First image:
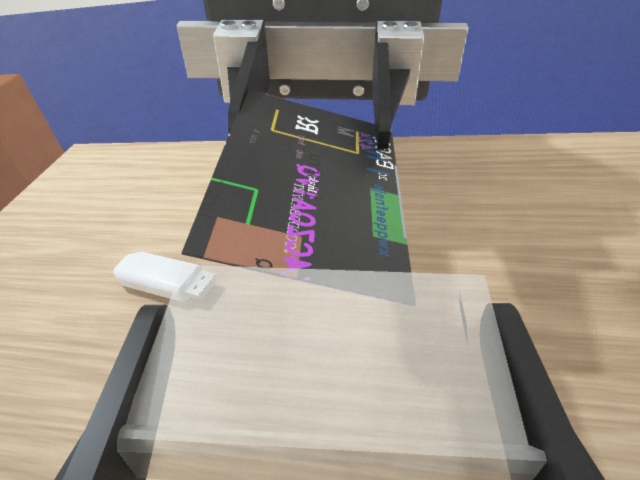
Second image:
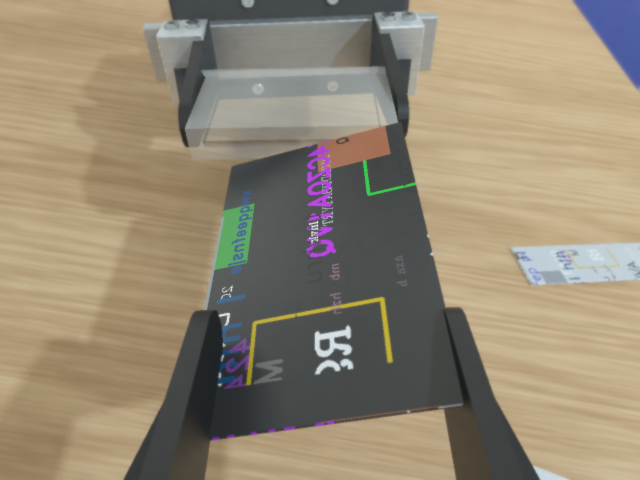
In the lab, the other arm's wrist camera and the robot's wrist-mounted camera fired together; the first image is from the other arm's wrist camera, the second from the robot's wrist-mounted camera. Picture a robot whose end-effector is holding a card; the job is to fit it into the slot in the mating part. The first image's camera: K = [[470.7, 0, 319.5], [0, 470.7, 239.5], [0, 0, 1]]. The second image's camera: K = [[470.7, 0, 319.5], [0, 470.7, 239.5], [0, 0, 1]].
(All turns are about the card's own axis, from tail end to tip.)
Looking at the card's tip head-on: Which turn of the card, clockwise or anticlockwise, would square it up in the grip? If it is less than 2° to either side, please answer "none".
Anticlockwise
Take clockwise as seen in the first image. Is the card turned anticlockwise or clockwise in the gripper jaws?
Clockwise
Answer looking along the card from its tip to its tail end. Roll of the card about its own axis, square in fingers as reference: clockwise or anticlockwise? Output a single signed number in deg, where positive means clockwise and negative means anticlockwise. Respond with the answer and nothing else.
16
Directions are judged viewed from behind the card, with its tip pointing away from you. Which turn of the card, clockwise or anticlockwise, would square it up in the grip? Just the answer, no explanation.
Clockwise
